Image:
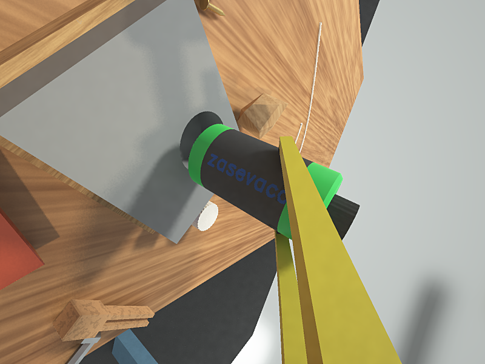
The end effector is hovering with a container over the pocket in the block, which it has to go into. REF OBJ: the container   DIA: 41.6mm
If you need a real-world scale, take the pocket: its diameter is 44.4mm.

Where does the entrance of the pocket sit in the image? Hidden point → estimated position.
(204, 143)

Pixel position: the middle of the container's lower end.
(209, 154)

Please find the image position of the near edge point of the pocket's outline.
(182, 134)

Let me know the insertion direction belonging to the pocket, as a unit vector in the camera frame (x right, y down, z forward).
[-0.81, -0.35, 0.48]

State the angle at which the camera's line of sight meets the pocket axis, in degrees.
48°

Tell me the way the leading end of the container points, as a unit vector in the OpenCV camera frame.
[-0.81, -0.43, 0.41]

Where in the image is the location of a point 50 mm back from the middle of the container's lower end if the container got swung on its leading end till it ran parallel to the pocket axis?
(276, 180)

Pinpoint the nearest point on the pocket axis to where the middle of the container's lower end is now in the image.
(218, 148)

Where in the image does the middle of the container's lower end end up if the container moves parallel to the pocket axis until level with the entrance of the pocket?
(196, 148)

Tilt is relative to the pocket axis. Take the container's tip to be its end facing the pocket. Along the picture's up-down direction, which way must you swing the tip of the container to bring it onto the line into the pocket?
Downward

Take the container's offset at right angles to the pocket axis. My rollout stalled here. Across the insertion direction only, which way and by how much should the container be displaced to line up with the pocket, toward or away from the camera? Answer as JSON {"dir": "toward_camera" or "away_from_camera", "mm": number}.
{"dir": "away_from_camera", "mm": 6}

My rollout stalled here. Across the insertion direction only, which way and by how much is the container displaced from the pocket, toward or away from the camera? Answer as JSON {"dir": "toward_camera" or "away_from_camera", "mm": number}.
{"dir": "toward_camera", "mm": 6}

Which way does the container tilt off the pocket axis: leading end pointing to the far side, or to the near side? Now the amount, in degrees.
near side, 4°

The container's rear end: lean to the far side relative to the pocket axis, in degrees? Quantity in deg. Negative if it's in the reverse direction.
4
